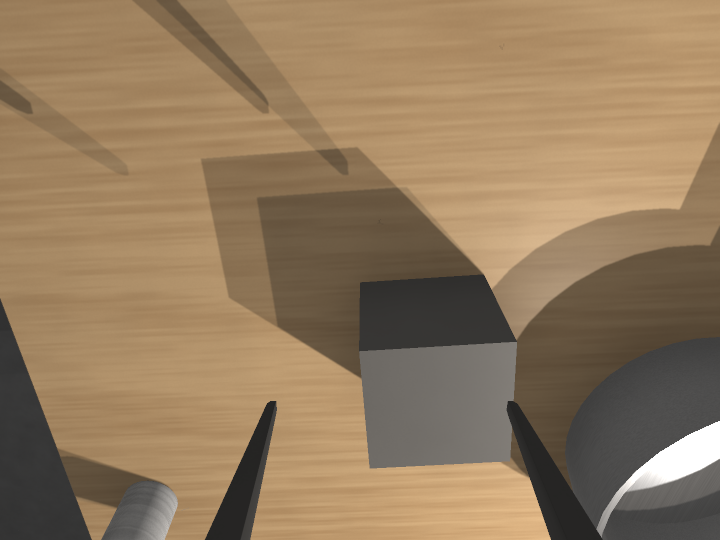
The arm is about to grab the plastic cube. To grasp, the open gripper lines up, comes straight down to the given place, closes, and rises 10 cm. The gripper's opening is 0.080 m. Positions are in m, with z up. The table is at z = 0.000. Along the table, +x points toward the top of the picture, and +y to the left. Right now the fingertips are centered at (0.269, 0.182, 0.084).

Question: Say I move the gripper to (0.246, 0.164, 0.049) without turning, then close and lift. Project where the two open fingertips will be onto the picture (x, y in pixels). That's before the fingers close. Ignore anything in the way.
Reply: (336, 395) and (524, 395)

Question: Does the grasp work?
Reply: Yes.

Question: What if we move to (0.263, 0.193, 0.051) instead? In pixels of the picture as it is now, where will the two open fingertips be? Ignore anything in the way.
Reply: (263, 364) and (459, 364)

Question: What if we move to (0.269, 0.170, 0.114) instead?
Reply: (301, 471) and (572, 472)

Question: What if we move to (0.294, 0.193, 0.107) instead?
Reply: (220, 388) and (499, 388)

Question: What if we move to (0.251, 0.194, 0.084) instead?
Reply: (247, 445) and (468, 445)

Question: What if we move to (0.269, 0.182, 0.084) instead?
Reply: (278, 405) and (508, 405)

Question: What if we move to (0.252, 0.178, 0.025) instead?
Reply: (307, 350) and (480, 350)
